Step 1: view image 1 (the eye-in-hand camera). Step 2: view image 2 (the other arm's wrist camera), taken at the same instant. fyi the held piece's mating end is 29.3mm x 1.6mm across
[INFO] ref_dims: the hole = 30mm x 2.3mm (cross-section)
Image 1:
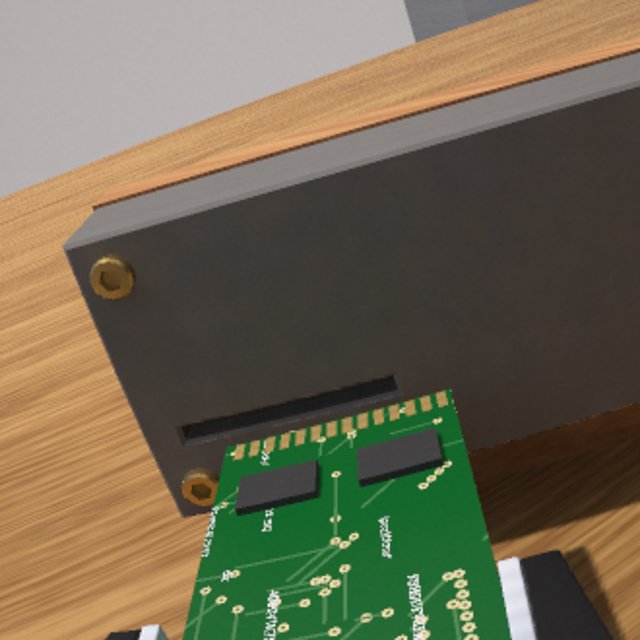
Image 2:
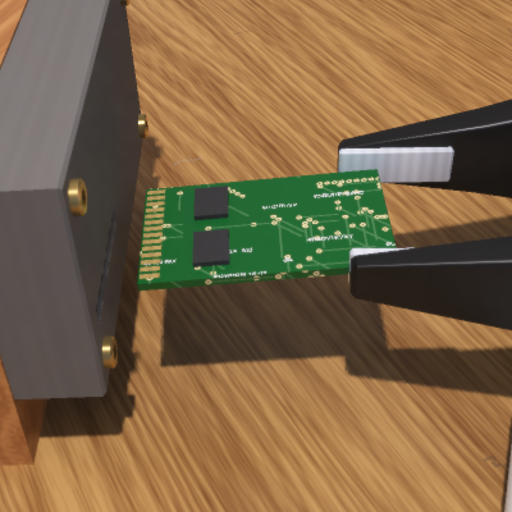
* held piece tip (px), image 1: (338, 424)
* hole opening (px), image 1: (286, 412)
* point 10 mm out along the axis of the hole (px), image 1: (281, 453)
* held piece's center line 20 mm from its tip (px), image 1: (338, 517)
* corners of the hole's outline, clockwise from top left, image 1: (179, 428), (393, 377), (398, 392), (185, 442)
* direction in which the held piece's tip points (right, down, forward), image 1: [0.00, -0.22, 0.98]
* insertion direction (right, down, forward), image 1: [0.01, -0.26, 0.97]
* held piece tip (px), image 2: (142, 237)
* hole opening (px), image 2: (107, 261)
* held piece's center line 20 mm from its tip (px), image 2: (247, 228)
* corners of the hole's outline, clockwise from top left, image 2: (114, 208), (116, 218), (99, 320), (96, 311)
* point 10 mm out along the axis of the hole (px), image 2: (161, 258)
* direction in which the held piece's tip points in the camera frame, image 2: [-0.99, 0.08, 0.08]
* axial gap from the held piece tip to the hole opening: 6 mm
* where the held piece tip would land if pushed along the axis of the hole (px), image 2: (111, 238)
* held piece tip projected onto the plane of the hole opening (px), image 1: (338, 401)
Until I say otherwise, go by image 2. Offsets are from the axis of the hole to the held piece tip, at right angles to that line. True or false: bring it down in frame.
True
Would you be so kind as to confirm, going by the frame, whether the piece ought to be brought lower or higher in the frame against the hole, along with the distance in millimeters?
Lower, 4 mm
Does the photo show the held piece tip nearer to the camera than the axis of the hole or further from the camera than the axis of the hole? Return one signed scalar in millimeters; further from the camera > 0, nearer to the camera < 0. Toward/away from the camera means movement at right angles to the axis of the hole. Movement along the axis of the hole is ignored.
6
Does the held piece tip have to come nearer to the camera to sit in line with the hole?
yes
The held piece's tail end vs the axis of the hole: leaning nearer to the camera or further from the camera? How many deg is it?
0°
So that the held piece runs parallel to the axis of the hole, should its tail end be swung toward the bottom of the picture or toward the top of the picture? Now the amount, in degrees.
2° down
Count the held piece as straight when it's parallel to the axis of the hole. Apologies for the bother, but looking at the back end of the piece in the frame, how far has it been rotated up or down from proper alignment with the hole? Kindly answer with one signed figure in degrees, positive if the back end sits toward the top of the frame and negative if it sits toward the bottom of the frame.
+2°
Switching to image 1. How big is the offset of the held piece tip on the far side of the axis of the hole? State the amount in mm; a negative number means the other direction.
-2
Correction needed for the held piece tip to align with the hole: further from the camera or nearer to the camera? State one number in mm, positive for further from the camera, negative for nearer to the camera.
2
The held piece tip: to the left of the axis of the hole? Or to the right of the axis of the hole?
right
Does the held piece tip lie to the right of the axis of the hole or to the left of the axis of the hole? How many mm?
7 mm right
